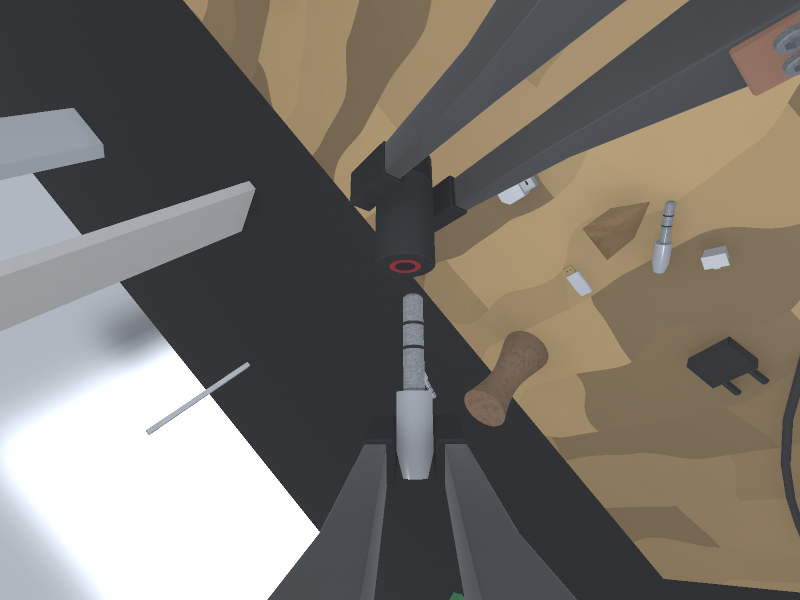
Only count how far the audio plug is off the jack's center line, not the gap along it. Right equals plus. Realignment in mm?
-2.3 mm

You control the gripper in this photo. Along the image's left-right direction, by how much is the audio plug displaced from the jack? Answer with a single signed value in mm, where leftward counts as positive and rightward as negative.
-2.3 mm

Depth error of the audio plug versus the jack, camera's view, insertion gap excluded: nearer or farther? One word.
nearer

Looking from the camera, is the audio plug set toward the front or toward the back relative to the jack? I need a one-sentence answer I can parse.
It is set toward the front.
